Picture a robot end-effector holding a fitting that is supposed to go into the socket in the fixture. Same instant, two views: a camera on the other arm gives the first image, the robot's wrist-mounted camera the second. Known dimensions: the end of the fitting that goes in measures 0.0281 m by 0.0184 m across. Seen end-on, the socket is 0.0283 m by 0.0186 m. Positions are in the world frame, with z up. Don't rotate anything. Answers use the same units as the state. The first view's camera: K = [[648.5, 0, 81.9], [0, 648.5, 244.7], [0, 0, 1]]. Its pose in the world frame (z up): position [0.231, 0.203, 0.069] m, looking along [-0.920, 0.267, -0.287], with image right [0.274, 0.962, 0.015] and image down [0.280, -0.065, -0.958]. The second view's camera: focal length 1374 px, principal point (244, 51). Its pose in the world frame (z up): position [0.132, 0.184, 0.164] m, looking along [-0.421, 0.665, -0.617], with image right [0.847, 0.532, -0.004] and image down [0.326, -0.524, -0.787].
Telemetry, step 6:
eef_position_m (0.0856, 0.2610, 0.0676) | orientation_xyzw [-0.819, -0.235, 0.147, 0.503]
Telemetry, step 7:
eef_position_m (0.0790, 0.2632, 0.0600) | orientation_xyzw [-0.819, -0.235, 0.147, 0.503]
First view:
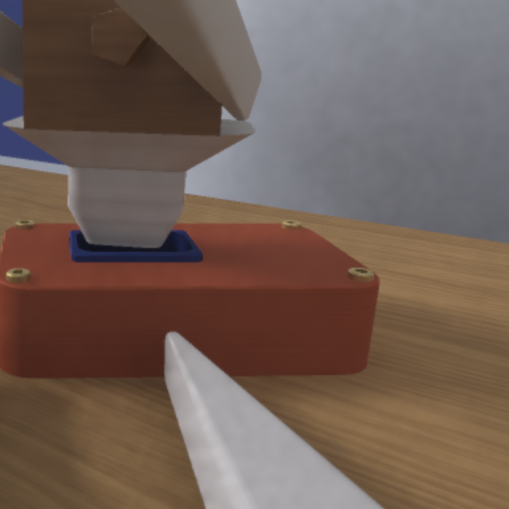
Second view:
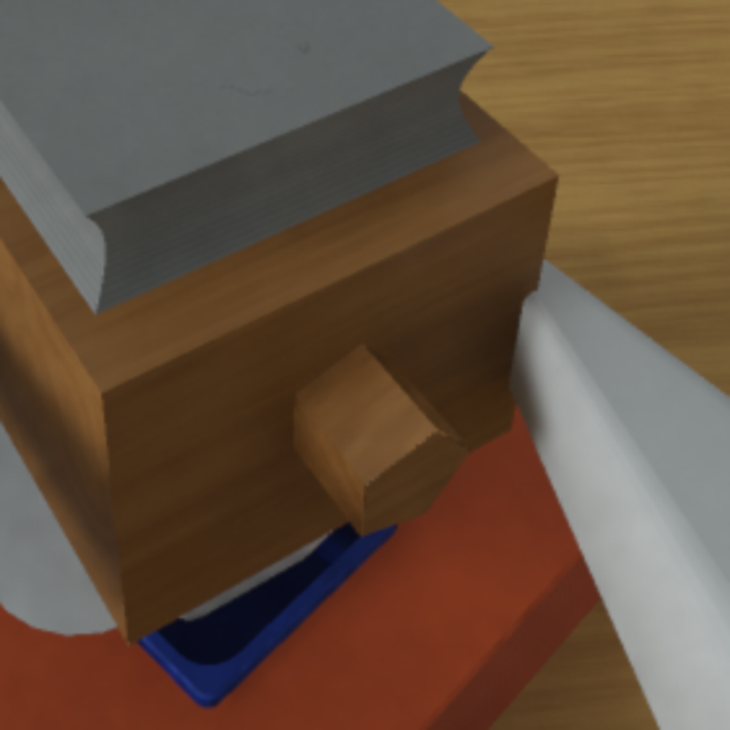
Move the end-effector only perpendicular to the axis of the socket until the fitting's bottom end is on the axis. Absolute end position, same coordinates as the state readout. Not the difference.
(0.0803, 0.2647, 0.0600)
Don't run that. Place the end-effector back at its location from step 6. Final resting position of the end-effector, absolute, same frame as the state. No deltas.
(0.0856, 0.2610, 0.0676)
